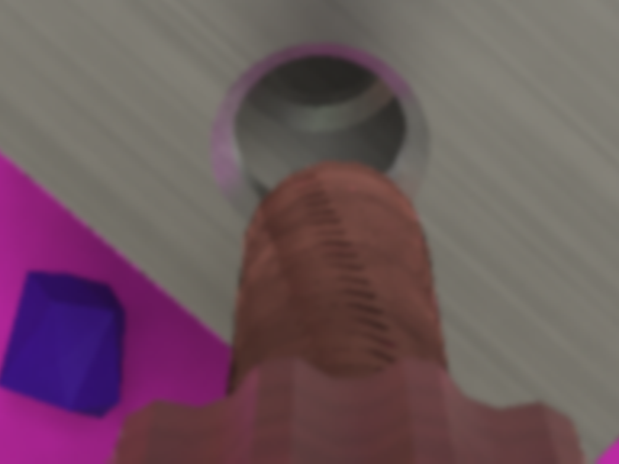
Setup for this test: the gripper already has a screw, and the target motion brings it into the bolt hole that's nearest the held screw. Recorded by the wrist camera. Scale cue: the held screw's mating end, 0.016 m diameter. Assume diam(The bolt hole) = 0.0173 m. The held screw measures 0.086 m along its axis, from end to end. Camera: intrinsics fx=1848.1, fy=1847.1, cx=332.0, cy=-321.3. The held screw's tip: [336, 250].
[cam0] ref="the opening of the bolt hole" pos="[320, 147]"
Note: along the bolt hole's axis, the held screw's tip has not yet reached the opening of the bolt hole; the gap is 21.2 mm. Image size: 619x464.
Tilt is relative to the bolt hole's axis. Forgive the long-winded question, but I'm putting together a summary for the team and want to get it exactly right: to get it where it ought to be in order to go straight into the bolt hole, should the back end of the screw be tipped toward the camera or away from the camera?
Away

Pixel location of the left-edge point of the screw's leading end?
[251, 252]

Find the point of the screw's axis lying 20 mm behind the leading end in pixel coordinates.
[337, 338]

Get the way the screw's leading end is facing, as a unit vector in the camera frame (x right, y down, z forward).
[0.00, -0.02, 1.00]

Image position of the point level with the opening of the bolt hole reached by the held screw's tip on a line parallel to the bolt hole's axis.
[332, 145]

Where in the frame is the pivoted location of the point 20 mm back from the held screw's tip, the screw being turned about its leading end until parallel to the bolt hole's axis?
[340, 378]
